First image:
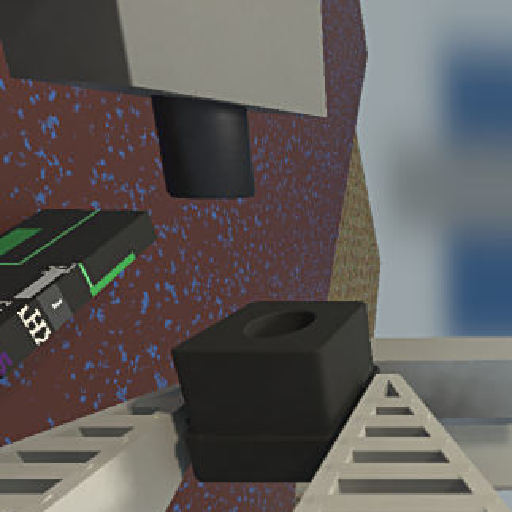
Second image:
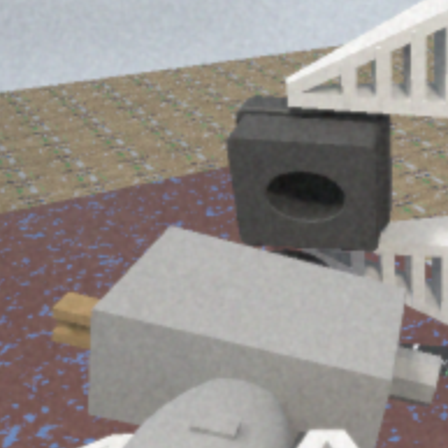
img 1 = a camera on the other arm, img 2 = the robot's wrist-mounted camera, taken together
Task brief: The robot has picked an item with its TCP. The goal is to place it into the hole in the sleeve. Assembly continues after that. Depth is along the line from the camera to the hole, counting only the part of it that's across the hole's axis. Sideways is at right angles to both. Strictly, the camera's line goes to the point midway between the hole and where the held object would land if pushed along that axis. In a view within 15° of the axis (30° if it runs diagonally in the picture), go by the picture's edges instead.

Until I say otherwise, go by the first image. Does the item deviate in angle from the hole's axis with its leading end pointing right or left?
Left

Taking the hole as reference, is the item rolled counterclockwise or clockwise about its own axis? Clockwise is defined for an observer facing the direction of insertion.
Clockwise
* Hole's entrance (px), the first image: (281, 322)
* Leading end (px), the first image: (214, 195)
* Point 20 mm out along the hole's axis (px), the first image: (260, 208)
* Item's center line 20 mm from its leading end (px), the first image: (195, 53)
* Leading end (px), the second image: (298, 272)
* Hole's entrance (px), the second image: (305, 197)
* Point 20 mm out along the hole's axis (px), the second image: (289, 237)
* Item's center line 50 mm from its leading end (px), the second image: (234, 410)
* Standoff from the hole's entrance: 22 mm
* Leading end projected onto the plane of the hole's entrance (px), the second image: (315, 226)
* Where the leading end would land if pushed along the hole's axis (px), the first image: (241, 325)

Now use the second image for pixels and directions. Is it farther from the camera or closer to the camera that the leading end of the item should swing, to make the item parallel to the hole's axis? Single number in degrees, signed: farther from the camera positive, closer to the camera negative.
-4

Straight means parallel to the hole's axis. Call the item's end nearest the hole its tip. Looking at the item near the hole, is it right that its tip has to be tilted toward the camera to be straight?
Yes

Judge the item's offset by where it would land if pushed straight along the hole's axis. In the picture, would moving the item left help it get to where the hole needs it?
Yes

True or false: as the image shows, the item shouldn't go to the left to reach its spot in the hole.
False
